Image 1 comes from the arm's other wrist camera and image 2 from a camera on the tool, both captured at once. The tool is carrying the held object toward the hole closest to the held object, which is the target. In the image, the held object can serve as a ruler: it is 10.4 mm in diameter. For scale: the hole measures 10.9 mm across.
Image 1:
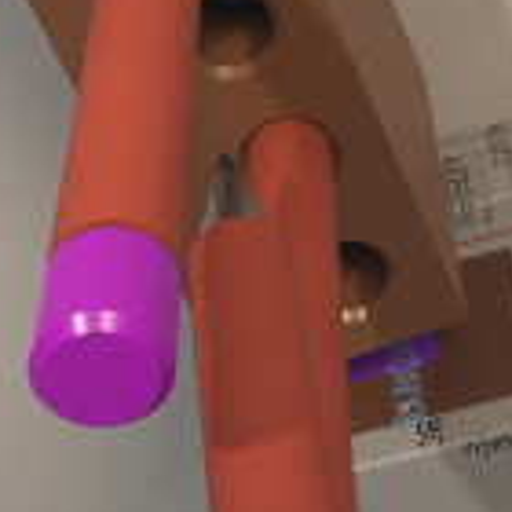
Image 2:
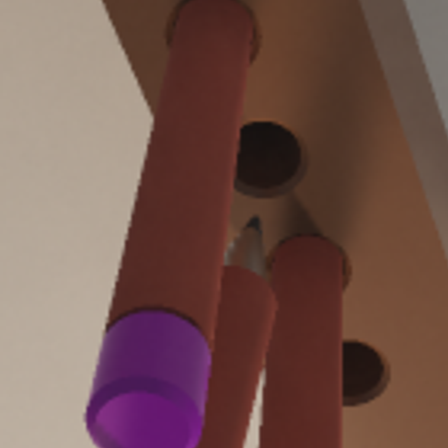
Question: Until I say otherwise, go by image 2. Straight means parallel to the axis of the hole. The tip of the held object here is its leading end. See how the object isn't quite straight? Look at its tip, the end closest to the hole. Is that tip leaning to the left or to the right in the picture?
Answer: Right

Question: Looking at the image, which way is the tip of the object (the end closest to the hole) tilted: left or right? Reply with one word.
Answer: right

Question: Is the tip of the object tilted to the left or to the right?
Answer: The tip is tilted to the right.

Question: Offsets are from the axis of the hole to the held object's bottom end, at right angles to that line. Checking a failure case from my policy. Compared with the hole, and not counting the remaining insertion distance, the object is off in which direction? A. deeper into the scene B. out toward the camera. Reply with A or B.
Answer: B
